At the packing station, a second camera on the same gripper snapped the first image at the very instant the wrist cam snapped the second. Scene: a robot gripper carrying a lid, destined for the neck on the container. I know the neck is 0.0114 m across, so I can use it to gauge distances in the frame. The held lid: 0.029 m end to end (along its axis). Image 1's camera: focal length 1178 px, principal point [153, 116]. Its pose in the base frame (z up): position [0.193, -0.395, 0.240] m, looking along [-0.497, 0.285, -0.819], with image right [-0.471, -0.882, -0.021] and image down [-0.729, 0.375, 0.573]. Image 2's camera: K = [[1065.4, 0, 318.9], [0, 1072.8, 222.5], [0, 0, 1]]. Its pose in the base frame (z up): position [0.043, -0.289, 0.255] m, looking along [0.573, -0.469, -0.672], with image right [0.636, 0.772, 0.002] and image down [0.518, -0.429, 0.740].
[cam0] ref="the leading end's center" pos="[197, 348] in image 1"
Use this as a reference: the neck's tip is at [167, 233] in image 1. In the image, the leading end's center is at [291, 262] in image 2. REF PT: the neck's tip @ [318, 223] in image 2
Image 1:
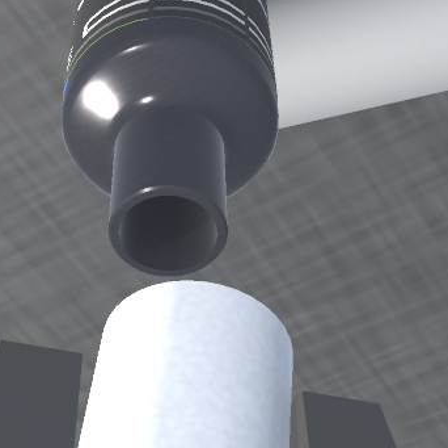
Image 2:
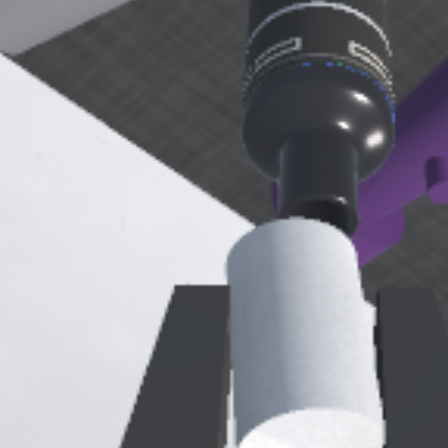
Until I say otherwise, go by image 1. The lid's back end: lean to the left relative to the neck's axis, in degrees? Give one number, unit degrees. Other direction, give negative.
6

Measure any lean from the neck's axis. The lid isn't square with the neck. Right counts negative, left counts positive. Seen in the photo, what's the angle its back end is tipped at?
6°
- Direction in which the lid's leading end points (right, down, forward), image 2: [-0.10, -0.71, 0.69]
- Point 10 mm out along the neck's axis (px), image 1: [166, 308]
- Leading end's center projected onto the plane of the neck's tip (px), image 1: [196, 269]

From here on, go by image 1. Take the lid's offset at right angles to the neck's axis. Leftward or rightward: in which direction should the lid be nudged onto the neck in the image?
Leftward
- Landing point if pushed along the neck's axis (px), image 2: [292, 204]
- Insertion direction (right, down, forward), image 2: [0.00, -0.74, 0.67]

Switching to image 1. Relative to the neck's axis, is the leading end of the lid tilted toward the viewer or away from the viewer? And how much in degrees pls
Toward, 1 degree

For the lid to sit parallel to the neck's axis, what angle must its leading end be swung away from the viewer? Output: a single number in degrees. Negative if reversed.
1
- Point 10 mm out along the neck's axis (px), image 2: [318, 278]
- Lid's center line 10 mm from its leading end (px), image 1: [185, 437]

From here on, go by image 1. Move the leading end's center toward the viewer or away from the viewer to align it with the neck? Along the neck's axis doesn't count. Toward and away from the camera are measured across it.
Toward
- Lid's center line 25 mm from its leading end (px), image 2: [309, 424]
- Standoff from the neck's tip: 10.5 mm

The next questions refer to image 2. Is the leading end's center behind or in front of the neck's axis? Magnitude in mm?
In front, 3.8 mm

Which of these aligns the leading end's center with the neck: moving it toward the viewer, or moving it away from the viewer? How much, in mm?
Away, 3.8 mm
